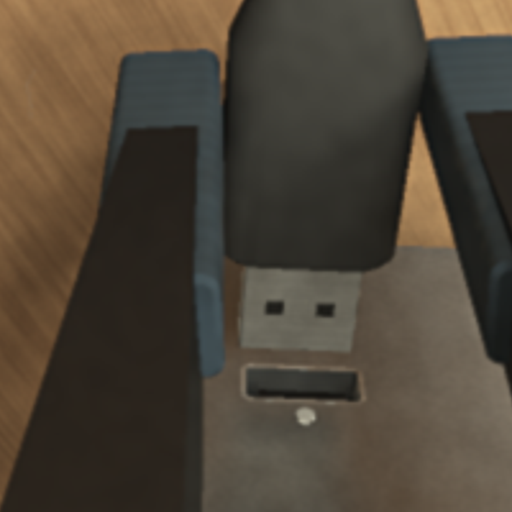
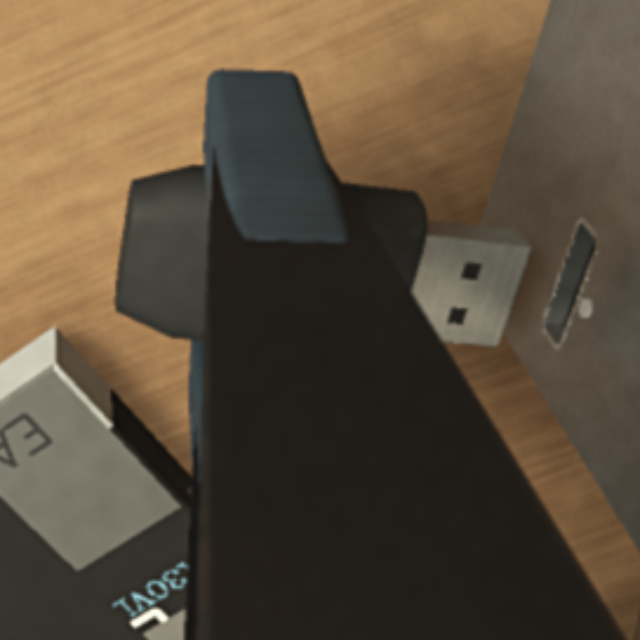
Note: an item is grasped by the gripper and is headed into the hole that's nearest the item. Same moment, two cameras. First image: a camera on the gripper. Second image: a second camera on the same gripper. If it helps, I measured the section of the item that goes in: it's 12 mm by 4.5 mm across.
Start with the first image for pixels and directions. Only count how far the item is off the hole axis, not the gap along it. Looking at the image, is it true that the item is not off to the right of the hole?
Yes
